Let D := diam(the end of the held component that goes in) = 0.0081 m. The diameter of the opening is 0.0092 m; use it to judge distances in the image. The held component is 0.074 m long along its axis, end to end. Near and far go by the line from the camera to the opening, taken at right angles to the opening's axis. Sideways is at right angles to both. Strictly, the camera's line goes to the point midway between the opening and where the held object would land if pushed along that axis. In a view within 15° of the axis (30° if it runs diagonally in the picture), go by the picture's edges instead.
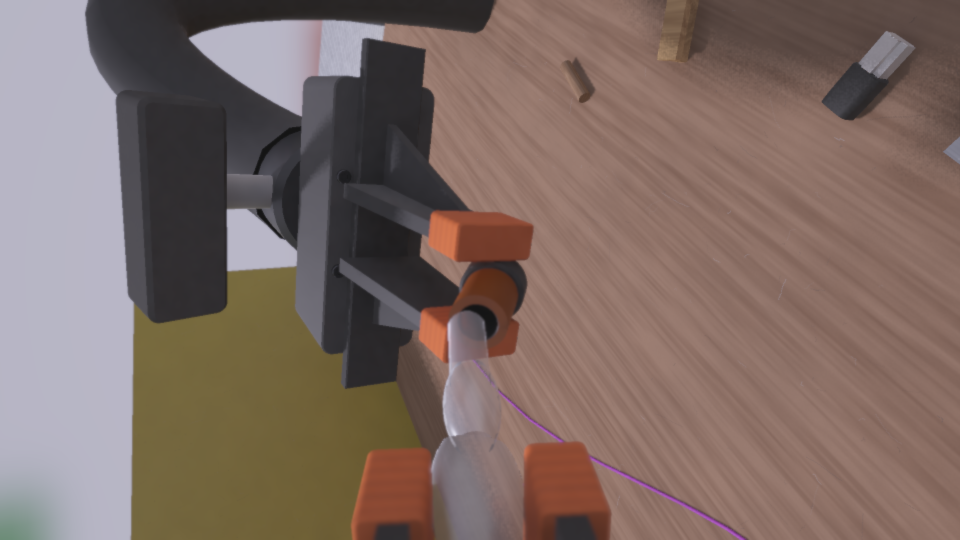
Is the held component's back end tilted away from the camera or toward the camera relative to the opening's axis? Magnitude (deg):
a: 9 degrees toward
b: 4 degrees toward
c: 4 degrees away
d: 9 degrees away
c

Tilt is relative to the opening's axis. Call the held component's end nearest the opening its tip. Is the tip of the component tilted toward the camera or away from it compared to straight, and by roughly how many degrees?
Toward the camera, 4°

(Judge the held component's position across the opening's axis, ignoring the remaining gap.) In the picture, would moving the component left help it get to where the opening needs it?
No

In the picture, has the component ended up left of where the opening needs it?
Yes

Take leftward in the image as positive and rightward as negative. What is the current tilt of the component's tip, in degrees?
18°

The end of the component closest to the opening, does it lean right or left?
It leans left.
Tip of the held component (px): x=466, y=325
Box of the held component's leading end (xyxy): [449, 311, 483, 338]
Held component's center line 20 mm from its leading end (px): x=471, y=389
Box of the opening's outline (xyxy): [458, 304, 497, 340]
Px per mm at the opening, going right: 4.4
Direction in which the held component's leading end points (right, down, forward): [-0.07, -0.55, 0.83]
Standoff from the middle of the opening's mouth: 2 mm
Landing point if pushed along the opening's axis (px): x=468, y=320
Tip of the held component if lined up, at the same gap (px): x=476, y=327
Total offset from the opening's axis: 2 mm
